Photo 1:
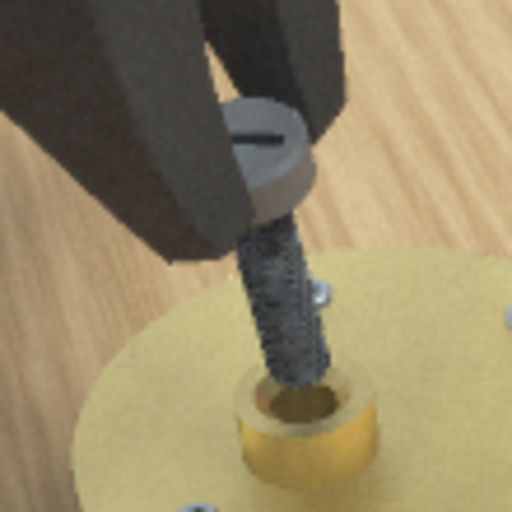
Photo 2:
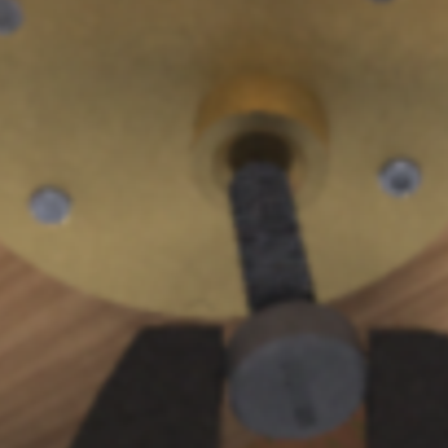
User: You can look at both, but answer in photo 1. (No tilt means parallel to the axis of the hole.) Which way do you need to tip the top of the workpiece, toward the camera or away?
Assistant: away
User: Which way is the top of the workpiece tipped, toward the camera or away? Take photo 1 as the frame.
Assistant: toward
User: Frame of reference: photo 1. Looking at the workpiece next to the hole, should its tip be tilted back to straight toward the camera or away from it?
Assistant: Its tip should be tilted back toward the camera.
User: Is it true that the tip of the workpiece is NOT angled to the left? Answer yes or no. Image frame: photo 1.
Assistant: yes
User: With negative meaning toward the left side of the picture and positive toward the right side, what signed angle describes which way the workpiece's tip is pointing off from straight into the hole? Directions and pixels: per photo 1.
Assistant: +4°
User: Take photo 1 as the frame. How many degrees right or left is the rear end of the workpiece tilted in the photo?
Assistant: 4° left.
